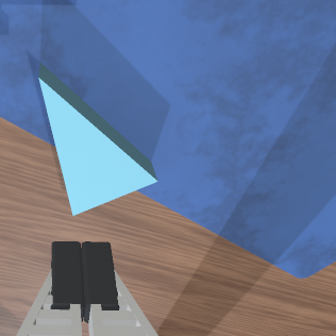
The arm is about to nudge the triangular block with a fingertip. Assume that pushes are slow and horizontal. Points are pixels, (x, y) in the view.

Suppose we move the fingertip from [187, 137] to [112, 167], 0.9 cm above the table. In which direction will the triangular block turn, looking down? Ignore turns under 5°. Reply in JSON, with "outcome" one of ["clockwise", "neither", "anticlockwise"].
{"outcome": "clockwise"}
